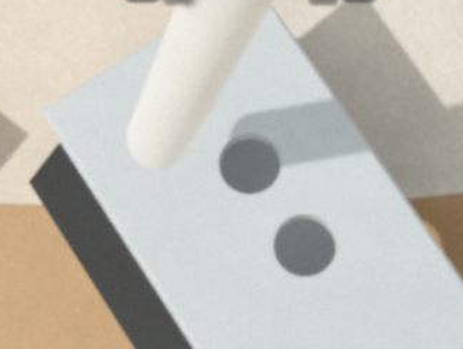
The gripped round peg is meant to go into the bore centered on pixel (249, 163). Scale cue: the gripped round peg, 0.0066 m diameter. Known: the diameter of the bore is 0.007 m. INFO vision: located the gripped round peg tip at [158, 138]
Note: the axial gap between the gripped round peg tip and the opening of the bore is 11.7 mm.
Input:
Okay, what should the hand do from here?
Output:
Swing the gripped round peg's tail end 10° to the left, pivoting on its tip. Shift the gripped round peg 9 mm to the right. Then guide it straight in.

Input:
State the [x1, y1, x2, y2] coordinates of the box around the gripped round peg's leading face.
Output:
[127, 107, 190, 168]

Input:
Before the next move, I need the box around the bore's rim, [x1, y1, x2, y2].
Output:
[218, 133, 281, 194]

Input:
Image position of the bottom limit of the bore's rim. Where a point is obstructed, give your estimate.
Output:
[249, 194]

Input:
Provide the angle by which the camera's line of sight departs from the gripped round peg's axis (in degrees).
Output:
14°

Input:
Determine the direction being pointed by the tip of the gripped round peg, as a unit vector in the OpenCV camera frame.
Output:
[-0.17, 0.26, 0.95]

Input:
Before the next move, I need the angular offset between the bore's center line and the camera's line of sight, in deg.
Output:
12°

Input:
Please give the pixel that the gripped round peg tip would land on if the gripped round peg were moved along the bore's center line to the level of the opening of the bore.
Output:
[165, 161]
